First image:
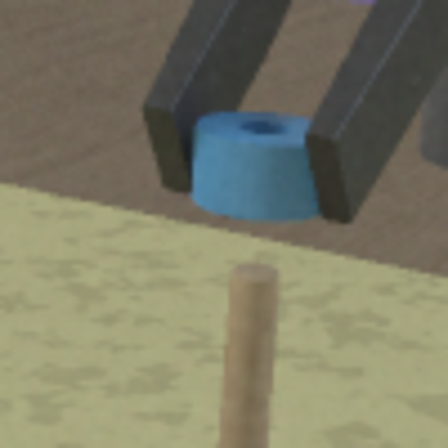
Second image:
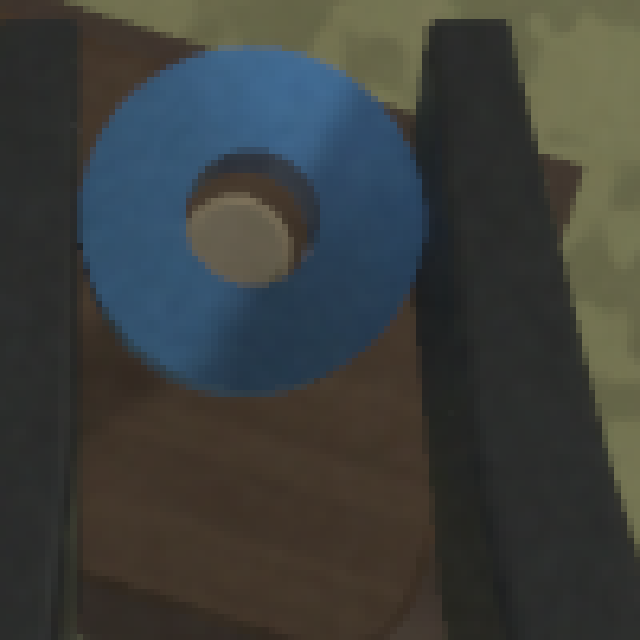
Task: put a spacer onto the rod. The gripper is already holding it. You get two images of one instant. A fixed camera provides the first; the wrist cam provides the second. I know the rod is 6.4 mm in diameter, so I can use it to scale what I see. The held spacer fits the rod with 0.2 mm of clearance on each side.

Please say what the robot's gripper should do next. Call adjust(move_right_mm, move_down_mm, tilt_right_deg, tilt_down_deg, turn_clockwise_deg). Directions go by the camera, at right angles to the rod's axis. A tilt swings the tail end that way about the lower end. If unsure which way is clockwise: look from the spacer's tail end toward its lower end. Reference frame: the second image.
adjust(0.0, 0.0, 0, 0, 0)
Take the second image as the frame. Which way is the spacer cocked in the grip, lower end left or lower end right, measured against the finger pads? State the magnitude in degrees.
0°
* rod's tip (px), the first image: (255, 268)
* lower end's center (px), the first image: (260, 203)
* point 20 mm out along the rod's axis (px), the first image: (267, 114)
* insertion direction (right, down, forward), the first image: [-0.06, 0.97, 0.25]
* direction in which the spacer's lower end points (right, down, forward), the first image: [-0.06, 0.97, 0.24]
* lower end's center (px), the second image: (242, 235)
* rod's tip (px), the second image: (235, 250)
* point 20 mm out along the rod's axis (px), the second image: (253, 212)
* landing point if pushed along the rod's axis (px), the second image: (235, 250)
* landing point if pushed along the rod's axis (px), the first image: (255, 268)
